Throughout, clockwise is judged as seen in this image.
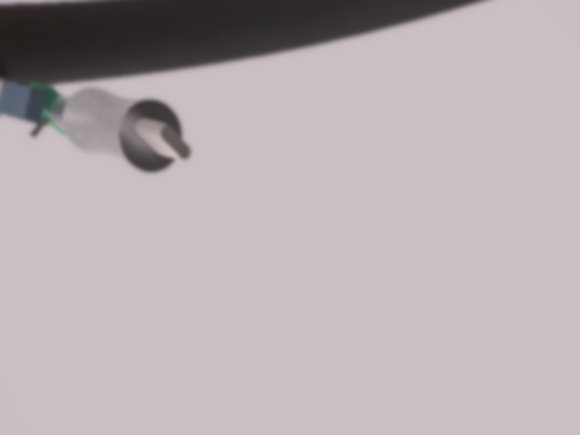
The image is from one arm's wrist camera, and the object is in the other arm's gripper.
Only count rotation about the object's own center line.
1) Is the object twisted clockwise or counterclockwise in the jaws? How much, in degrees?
27° clockwise
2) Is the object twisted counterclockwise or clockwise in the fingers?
clockwise
